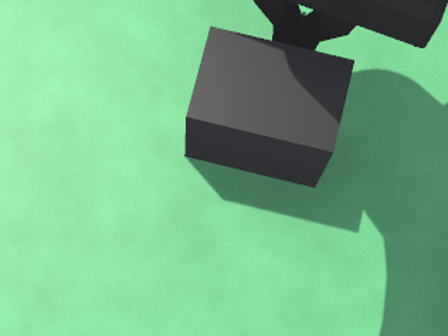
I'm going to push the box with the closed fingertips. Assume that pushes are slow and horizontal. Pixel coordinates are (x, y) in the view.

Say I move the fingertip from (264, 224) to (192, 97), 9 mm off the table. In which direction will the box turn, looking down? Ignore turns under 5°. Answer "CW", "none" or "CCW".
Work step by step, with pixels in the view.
In the view, it goes mostly up.
The center of mass is at (265, 110). Projected to the push's height, it's at (261, 123).
The push's line passes left of the center of mass.
Pushing up, left of the center of mass, turns it clockwise.
Answer: CW
